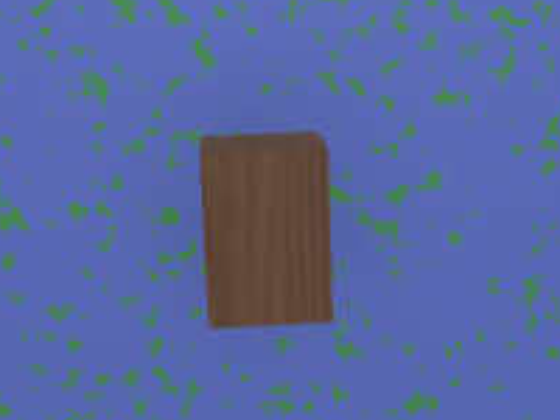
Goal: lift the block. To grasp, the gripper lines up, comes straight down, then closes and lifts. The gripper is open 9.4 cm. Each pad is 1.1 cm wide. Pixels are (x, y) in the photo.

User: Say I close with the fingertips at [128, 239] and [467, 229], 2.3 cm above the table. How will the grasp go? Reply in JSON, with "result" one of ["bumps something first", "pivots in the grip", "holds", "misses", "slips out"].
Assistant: {"result": "holds"}
